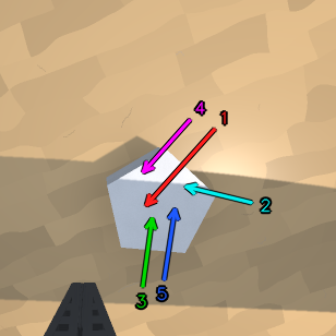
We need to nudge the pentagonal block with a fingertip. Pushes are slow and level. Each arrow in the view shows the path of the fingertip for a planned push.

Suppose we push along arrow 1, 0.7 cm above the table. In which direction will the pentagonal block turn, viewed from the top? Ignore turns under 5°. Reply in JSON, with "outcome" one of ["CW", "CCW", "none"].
{"outcome": "none"}
